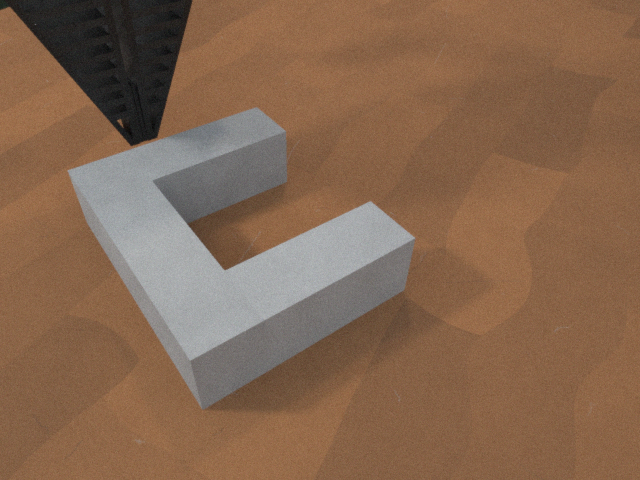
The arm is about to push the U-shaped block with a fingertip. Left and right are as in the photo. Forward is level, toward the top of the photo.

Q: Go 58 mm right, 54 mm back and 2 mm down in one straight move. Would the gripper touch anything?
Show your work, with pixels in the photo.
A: Path of the gripper's tip: (139, 136) to (248, 214)
Height above the table: 22 mm to 21 mm
After 13 mm, a finger hits the U-shaped block at (175, 134).
Answer: Yes.
